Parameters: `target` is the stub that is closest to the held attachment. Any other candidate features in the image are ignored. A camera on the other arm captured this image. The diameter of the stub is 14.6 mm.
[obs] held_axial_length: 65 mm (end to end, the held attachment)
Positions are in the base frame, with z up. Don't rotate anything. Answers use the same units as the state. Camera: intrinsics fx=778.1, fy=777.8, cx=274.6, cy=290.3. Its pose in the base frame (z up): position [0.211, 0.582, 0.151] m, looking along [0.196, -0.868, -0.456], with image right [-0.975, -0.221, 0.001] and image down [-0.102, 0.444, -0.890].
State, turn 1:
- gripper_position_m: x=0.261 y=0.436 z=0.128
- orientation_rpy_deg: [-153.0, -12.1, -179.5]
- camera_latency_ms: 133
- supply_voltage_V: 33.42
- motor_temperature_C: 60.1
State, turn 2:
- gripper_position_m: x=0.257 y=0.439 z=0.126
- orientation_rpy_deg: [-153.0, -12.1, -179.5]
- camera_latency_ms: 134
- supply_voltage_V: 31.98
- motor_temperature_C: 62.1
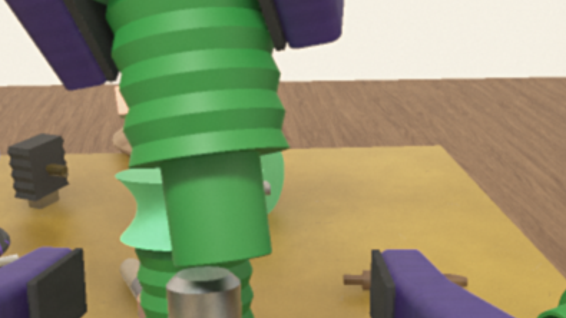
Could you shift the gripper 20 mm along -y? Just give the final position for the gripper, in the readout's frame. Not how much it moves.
x=0.257 y=0.419 z=0.126
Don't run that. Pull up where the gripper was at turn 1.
x=0.261 y=0.436 z=0.128
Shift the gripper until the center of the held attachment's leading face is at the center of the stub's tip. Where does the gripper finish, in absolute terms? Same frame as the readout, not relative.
x=0.263 y=0.435 z=0.120
